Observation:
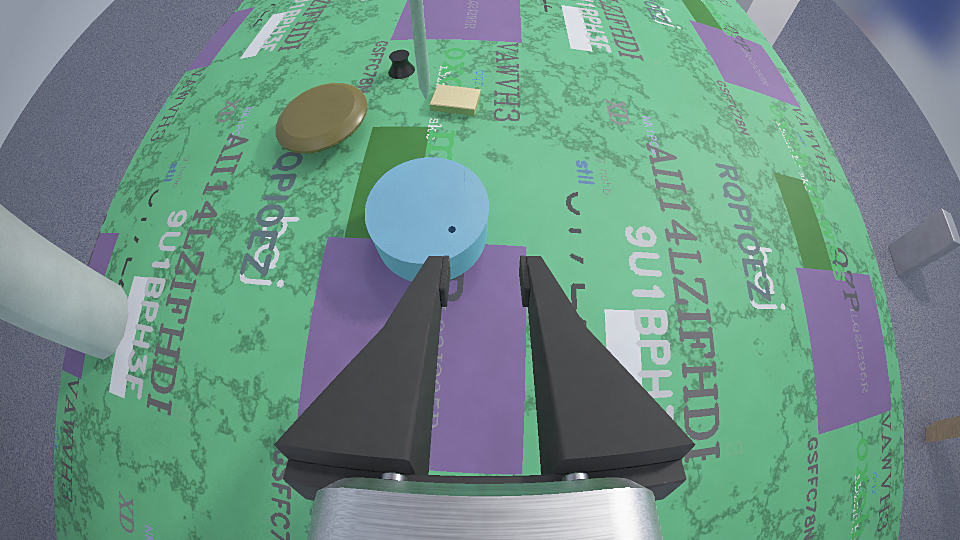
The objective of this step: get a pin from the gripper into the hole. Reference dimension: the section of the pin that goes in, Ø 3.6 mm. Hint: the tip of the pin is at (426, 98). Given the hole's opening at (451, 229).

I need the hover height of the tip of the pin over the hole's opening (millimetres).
85 mm

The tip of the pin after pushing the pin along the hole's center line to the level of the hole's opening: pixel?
(441, 226)

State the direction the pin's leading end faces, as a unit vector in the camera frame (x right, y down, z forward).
[-0.03, 0.38, 0.92]

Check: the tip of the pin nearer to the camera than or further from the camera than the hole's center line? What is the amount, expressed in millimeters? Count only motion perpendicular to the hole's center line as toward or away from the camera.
Further, 2 mm

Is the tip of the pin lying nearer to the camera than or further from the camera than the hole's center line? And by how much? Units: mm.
Further, 2 mm

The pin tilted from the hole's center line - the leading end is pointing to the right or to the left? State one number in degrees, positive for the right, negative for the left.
0.0

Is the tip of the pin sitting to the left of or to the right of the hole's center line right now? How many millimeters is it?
Left, 5 mm

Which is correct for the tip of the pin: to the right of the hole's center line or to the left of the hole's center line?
Left
